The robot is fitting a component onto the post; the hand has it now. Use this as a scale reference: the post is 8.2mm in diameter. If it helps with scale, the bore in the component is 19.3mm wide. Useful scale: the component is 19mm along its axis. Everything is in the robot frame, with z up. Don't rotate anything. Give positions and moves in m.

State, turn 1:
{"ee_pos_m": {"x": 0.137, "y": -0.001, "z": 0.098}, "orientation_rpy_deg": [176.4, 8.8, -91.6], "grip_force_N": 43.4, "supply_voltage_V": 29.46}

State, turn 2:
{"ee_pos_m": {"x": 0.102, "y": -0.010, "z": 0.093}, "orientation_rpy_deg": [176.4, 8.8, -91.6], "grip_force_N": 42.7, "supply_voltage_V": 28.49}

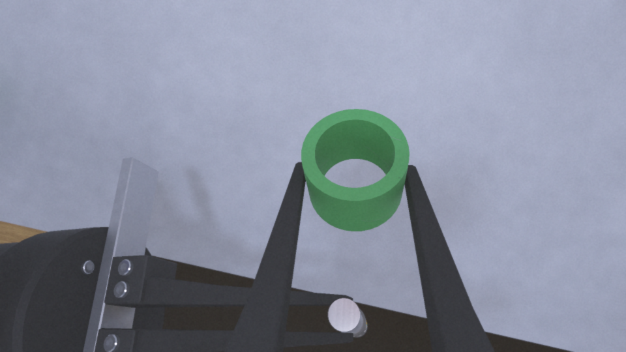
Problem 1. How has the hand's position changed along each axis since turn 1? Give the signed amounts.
{"x": -0.035, "y": -0.009, "z": -0.005}
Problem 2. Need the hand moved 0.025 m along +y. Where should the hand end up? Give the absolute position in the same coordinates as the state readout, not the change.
{"x": 0.102, "y": 0.015, "z": 0.093}
